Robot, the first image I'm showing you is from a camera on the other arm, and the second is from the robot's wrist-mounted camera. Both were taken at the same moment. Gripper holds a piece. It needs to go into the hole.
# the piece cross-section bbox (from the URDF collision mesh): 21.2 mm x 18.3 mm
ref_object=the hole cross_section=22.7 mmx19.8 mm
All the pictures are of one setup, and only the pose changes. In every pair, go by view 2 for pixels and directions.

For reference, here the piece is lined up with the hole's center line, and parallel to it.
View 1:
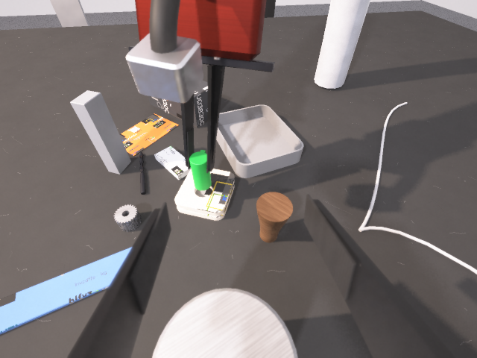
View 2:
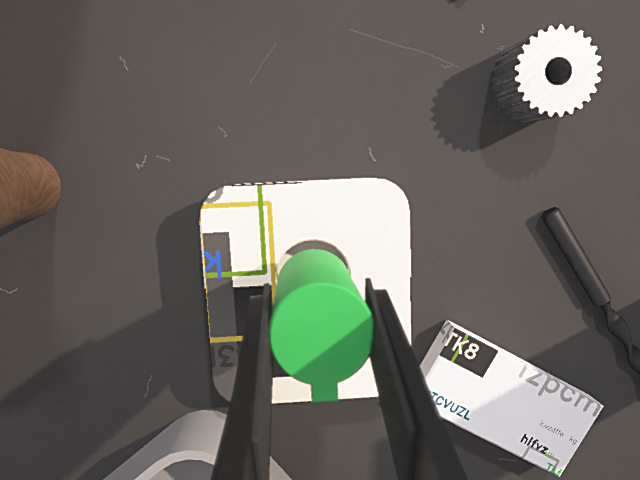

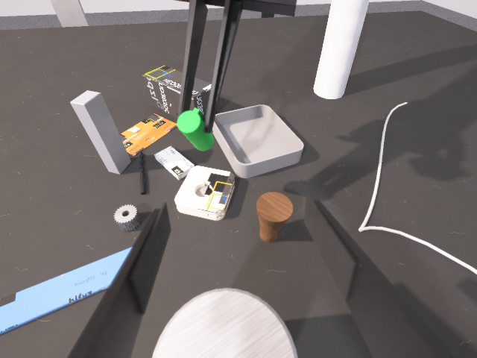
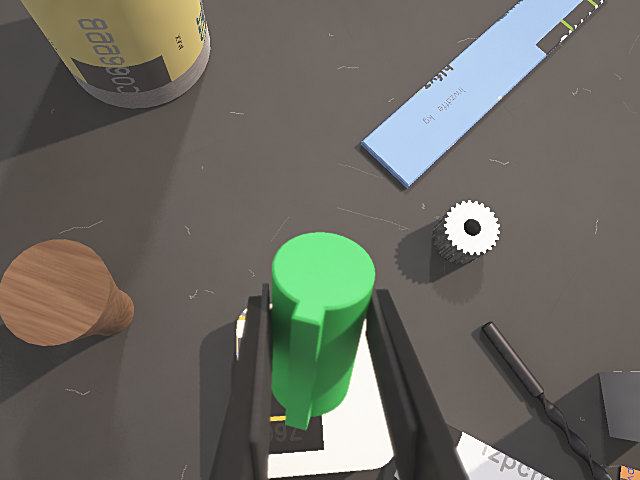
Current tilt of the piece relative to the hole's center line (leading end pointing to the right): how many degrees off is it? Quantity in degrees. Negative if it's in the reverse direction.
-1
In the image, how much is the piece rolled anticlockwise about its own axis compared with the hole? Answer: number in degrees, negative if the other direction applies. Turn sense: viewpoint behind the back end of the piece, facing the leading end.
-20
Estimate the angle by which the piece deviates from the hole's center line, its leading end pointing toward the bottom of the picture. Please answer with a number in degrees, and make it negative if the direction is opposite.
30
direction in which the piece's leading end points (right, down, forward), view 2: [-0.08, 0.71, 0.70]
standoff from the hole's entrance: 67.0 mm

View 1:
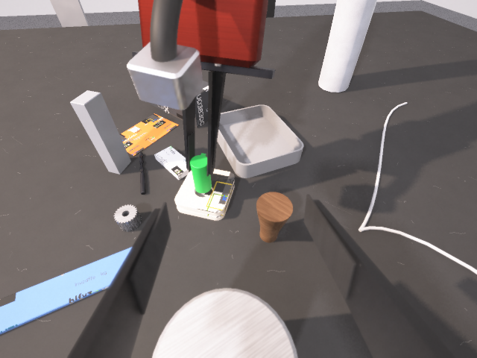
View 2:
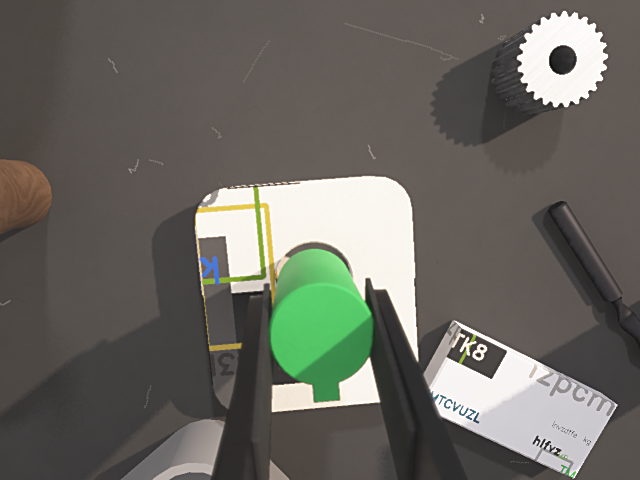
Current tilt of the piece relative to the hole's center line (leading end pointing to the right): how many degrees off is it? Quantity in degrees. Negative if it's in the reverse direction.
0
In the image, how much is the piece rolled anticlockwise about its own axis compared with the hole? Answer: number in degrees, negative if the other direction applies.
0
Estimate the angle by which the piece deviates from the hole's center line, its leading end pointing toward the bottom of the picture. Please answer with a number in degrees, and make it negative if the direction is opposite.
0
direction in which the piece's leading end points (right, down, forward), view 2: [-0.05, -0.13, 0.99]
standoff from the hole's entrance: 5.1 mm

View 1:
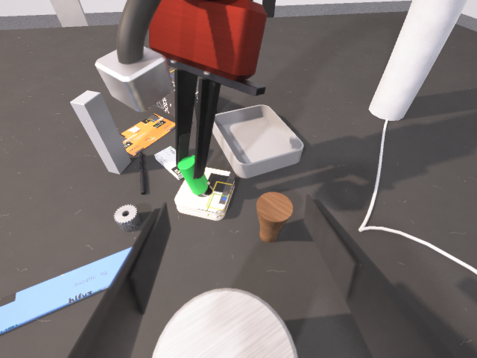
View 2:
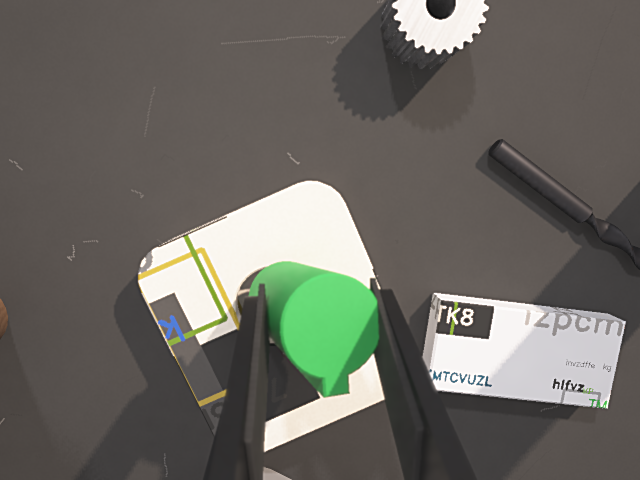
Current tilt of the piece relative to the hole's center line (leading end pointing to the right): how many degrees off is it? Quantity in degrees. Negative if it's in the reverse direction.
-13
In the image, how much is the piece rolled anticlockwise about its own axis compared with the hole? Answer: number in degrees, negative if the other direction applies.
-21
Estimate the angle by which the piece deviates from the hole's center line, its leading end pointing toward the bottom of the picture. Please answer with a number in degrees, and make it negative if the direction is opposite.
6
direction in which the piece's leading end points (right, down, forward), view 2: [-0.28, -0.02, 0.96]
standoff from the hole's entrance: 2.6 mm
